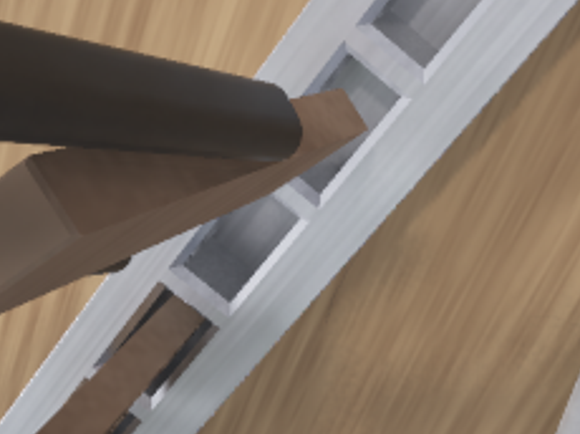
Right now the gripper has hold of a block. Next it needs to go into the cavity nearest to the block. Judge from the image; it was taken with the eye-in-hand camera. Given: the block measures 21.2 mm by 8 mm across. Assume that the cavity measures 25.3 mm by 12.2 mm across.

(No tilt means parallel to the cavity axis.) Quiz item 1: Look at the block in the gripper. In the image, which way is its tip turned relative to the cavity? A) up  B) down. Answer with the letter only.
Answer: B
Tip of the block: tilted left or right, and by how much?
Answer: Right by 3°
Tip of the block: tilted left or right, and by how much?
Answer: Right by 3°
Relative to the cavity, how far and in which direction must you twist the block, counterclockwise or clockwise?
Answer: Twist it 16° counterclockwise.
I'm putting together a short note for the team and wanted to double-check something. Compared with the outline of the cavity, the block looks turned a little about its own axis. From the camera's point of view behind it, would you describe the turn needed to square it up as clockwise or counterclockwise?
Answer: Counterclockwise
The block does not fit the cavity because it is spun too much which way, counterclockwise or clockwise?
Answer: clockwise
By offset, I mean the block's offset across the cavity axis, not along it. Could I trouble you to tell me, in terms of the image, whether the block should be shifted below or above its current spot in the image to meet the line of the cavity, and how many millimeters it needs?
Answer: Below, 1.2 mm
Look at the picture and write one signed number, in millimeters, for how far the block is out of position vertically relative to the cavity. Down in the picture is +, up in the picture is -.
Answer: -1.2 mm
